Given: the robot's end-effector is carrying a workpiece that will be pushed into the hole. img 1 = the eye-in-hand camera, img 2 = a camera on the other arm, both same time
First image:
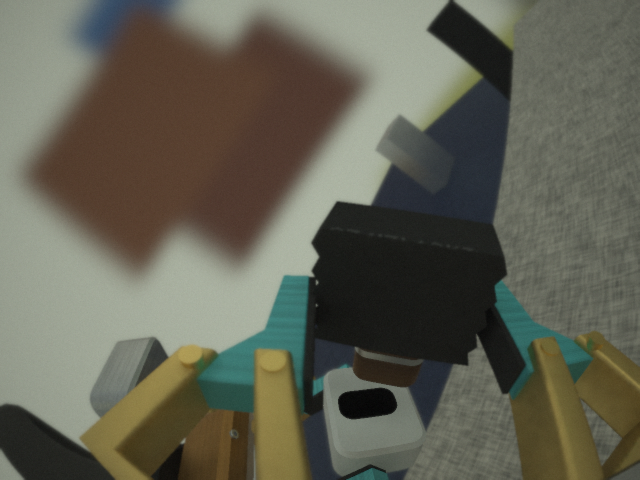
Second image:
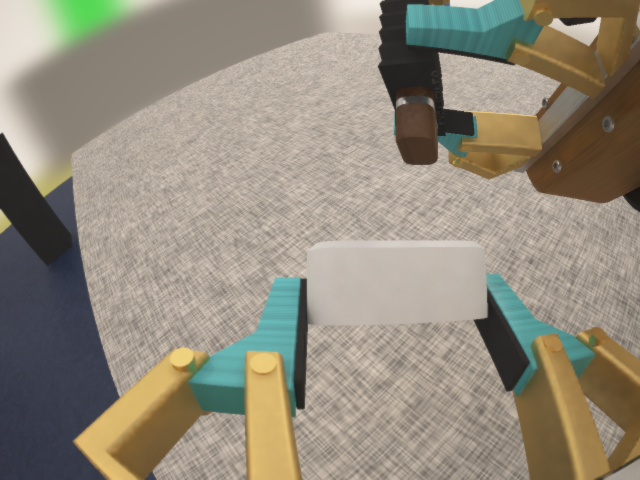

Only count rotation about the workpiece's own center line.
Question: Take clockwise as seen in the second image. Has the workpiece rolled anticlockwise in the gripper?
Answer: Yes

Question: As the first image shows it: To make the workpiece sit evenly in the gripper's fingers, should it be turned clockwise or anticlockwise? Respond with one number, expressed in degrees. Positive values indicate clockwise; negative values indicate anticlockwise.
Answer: -16.0
